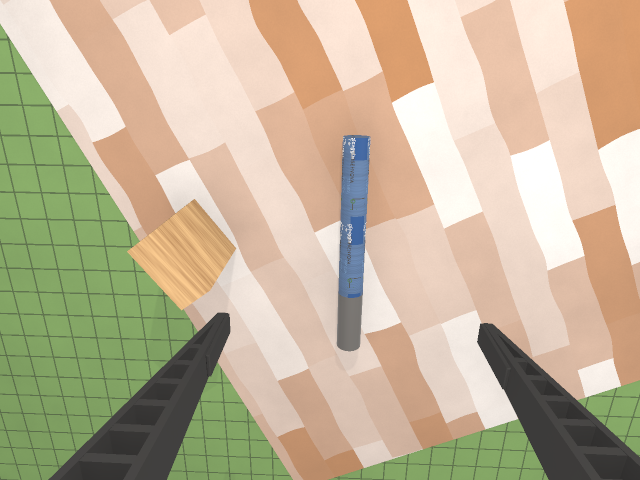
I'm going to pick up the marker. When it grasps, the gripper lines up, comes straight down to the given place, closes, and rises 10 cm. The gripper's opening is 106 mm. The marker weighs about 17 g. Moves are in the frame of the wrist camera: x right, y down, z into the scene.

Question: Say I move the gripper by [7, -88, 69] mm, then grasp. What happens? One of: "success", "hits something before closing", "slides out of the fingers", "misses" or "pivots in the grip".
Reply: success

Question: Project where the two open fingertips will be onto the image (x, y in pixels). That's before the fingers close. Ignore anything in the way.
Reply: [265, 151] and [446, 156]

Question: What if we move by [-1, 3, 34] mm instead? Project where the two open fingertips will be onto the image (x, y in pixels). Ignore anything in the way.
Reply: [243, 314] and [452, 323]

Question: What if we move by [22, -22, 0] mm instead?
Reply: [281, 272] and [530, 281]

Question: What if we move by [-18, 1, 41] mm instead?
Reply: [212, 309] and [415, 318]

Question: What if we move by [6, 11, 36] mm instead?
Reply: [256, 330] and [464, 339]

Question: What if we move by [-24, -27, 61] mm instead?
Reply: [211, 254] and [396, 261]

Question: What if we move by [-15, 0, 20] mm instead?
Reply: [208, 314] and [431, 323]
